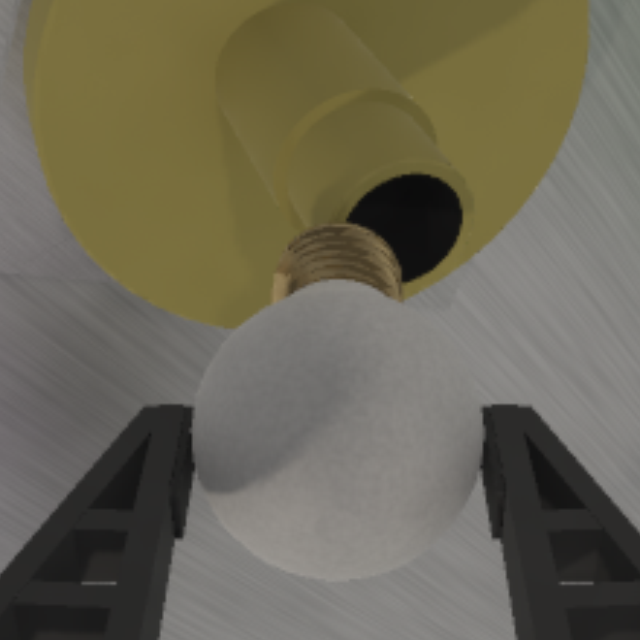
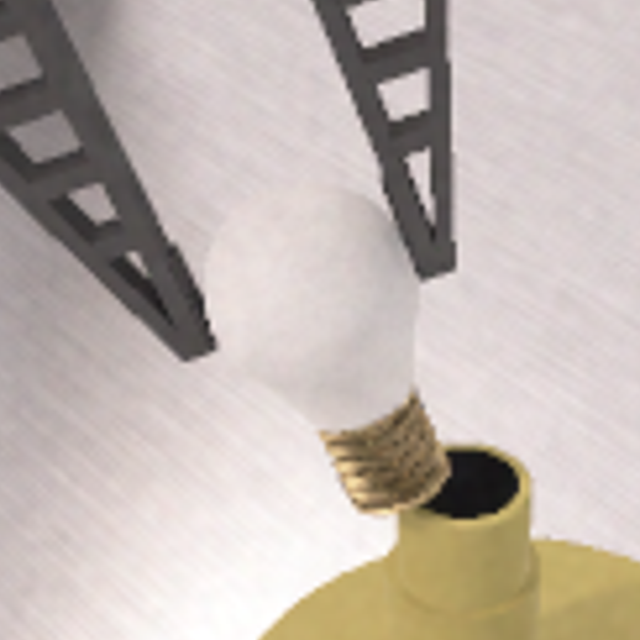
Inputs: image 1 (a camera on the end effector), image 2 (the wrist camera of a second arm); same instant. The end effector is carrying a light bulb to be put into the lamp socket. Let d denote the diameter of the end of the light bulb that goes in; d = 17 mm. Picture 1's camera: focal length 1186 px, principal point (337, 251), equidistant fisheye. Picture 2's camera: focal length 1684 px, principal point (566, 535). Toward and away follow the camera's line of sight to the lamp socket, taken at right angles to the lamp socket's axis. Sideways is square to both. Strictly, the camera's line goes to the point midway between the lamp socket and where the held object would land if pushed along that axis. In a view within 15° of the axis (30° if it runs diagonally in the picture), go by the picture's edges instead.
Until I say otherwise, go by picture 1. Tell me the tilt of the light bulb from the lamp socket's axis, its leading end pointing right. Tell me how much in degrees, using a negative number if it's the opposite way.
13

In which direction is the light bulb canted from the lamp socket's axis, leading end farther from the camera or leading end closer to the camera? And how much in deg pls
16° farther
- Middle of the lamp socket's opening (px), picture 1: (402, 231)
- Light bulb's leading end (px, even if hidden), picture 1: (337, 275)
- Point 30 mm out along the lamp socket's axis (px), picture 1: (497, 362)
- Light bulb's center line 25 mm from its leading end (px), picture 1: (337, 377)
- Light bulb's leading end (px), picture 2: (400, 485)
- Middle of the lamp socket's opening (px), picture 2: (464, 483)
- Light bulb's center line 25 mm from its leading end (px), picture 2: (341, 354)
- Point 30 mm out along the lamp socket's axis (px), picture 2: (465, 328)
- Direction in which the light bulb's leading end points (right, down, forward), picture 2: [0.30, 0.77, 0.57]
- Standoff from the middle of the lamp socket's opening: 2.8 mm
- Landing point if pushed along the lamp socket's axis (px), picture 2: (401, 499)
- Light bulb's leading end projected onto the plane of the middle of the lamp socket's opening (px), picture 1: (330, 264)
